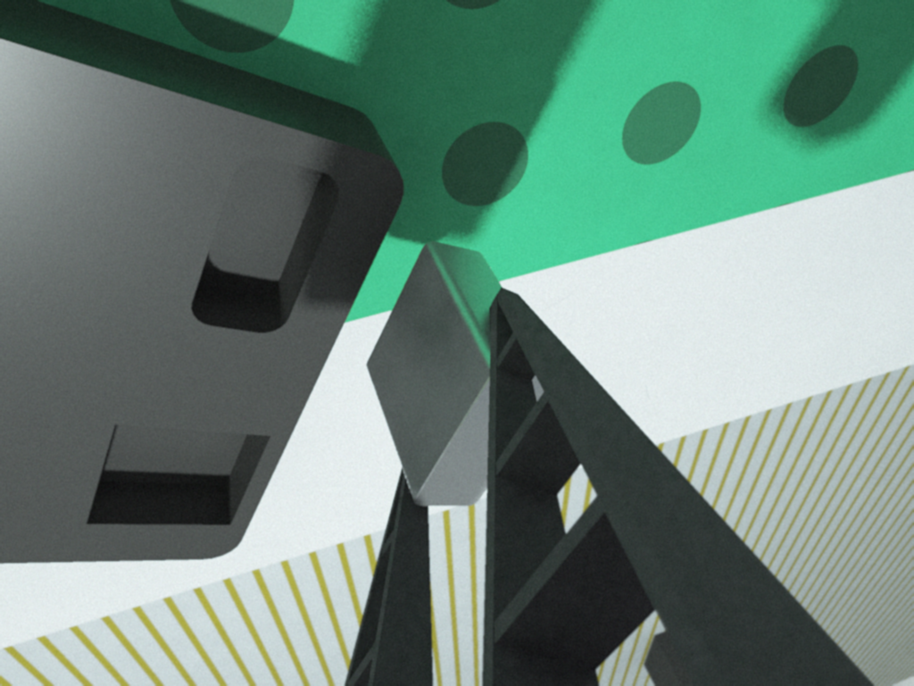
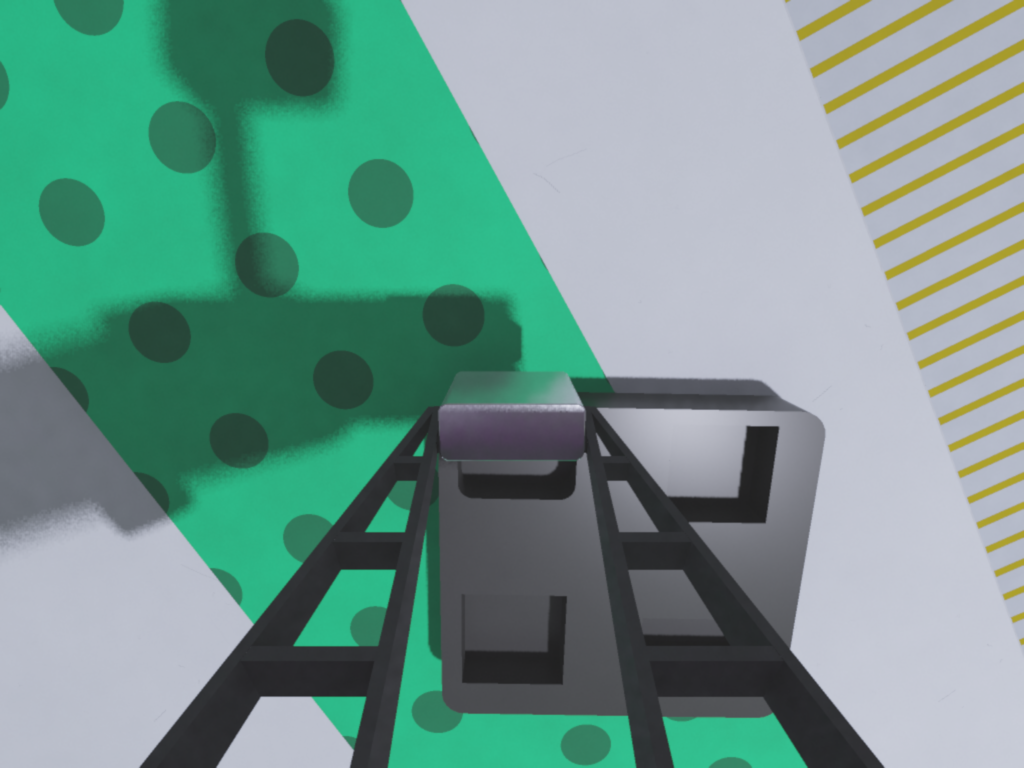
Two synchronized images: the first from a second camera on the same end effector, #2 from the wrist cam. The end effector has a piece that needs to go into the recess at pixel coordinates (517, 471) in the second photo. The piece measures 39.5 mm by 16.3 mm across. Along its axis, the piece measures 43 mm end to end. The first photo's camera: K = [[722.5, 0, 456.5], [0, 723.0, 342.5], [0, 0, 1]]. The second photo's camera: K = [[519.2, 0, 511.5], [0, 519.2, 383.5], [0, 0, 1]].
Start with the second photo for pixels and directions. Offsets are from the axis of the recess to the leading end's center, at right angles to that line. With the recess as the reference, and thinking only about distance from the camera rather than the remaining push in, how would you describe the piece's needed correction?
Further from the camera
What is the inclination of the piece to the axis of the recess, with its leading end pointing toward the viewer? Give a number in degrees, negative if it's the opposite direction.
0
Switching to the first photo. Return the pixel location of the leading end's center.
[422, 312]
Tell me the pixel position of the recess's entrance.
[263, 252]
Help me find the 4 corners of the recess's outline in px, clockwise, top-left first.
[241, 149], [347, 178], [281, 336], [185, 322]
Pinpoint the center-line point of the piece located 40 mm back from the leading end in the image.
[479, 434]
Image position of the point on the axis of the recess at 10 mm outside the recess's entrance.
[269, 278]
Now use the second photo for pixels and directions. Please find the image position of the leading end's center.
[511, 393]
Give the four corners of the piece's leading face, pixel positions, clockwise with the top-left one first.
[455, 371], [568, 371], [567, 416], [456, 416]
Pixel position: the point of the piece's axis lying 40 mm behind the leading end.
[511, 429]
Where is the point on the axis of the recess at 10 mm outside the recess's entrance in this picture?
[517, 481]
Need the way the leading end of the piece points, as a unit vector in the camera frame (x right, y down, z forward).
[0.00, -0.23, 0.97]
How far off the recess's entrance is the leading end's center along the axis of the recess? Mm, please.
16 mm
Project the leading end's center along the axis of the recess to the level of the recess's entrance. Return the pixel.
[511, 383]
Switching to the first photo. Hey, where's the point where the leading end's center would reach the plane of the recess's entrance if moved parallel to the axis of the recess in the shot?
[403, 272]
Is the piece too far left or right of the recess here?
right
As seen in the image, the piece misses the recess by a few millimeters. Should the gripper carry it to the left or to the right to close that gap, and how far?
To the left, 30 mm
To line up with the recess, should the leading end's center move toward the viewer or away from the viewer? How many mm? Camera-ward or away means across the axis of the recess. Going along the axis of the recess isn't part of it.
toward, 20 mm
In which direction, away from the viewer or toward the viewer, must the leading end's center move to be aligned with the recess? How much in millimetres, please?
toward, 20 mm
